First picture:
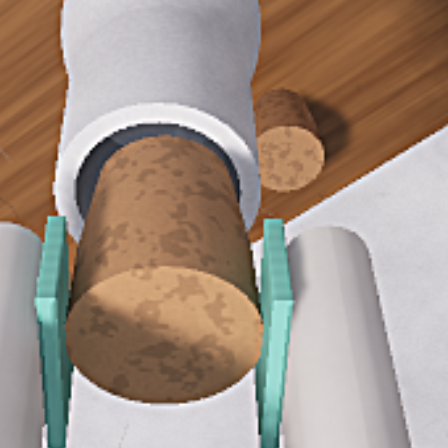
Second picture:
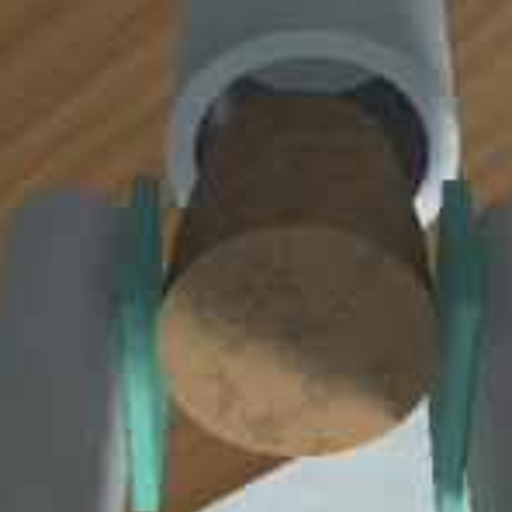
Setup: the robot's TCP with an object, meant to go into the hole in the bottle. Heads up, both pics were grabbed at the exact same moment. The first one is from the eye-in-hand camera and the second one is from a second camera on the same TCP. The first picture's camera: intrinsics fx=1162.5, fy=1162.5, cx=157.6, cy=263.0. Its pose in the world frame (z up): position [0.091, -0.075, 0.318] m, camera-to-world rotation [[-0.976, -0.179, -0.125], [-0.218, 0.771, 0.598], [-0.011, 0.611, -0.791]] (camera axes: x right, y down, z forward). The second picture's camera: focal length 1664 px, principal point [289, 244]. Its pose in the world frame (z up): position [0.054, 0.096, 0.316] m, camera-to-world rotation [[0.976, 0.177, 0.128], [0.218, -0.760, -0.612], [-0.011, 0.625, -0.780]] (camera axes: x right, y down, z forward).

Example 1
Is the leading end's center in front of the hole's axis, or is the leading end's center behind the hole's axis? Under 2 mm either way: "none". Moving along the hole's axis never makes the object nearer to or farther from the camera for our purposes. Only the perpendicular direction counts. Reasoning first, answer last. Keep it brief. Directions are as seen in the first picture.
The first picture: leading end at [164, 190], hole at [157, 193]
The second picture: leading end at [301, 173], hole at [311, 156]
Let g be the gap along the axis, d the offset away from the first picture's camera, and s the offset to the right in the first picture
s ≈ 0.9 mm
In the first picture it looks -0.5 mm out along the axis: 0.56 g + 0.83 d = -0.5
In the second picture it looks 1.5 mm out along the axis: 0.58 g - 0.81 d - 0.01 s = 1.5
Solving: g = 0.9 mm, d = -1.2 mm
=> none
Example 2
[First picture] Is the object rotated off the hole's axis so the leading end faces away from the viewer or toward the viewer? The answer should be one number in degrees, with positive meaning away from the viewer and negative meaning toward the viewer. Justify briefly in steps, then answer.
Leading end at [164, 190]
20 mm back along its center line: [164, 298]
If it were straight, that would be at [163, 287]
The difference has a component of 12.3 px away from the viewer
At about 6.66 px/mm, that's 12.3 / 6.66 = 1.8 mm
Its tail end leans asin(1.8 / 20) = 5° that way, so its leading end points toward the viewer
=> -5
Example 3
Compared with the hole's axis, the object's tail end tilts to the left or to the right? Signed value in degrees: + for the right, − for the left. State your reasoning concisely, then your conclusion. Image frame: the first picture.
Leading end at [164, 190]
20 mm back along its center line: [164, 298]
If it were straight, that would be at [163, 287]
The difference has a component of 1.0 px to the right
At about 8.58 px/mm, that's 1.0 / 8.58 = 0.1 mm
Its tail end leans asin(0.1 / 20) = 0° that way
=> 0
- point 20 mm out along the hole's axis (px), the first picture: [155, 289]
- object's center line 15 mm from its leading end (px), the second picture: [299, 264]
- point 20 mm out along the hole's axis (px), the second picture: [311, 298]
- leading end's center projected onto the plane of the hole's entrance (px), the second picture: [301, 167]
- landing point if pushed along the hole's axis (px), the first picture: [164, 186]
